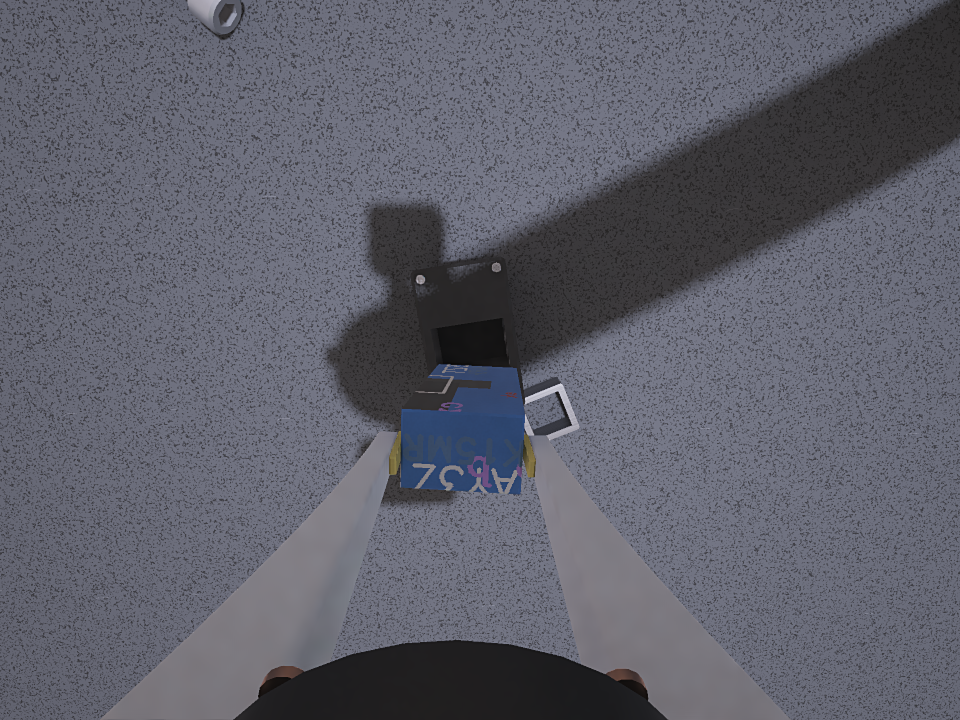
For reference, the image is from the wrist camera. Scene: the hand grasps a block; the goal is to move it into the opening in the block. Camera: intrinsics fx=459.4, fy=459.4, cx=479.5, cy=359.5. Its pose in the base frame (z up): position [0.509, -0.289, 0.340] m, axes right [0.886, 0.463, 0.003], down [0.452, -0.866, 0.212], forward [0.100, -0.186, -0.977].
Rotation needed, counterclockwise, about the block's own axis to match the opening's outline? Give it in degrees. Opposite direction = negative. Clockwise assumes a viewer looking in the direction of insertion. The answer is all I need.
11
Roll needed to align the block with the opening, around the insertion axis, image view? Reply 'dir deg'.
ccw 11
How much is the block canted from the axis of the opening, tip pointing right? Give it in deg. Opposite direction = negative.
3
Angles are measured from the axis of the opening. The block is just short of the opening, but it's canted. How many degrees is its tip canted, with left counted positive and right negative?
-3°
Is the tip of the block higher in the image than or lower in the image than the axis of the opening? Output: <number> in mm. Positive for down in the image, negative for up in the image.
15.3
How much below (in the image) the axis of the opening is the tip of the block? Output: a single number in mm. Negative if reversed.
15.3
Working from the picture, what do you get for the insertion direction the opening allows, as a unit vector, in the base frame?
[0.00, 0.00, -1.00]
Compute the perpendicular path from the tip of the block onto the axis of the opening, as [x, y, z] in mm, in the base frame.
[-10.2, 12.0, 0.0]
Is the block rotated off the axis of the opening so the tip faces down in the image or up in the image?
down
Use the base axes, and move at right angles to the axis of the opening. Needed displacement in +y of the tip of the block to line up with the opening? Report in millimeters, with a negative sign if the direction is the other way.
12.0
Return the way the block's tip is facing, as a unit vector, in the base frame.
[0.07, -0.03, -1.00]
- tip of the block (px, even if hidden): [476, 391]
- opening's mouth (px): [470, 348]
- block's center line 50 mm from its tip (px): [469, 419]
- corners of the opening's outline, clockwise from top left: [430, 329], [503, 317], [510, 367], [439, 378]
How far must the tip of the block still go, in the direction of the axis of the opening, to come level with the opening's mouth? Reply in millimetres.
Unclear when looking along the axis: probably 31 to 58 mm. A side view would settle it.
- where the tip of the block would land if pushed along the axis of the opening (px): [476, 374]
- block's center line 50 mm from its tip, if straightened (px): [476, 426]
